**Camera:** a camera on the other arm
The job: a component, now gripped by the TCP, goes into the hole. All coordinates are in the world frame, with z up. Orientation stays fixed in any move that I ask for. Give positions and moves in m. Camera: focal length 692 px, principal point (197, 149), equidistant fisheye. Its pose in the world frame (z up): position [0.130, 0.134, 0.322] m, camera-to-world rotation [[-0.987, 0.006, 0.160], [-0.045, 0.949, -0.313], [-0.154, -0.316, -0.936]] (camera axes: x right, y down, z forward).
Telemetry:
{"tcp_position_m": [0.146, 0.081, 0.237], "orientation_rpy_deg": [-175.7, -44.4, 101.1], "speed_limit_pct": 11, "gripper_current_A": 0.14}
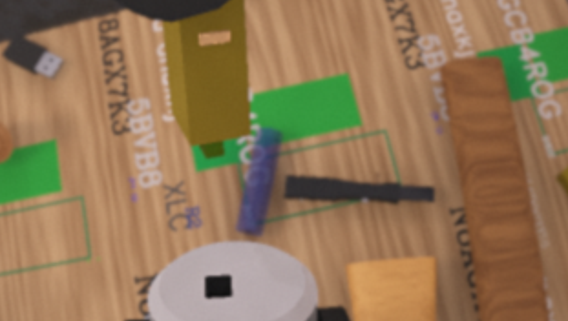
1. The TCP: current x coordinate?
0.146 m
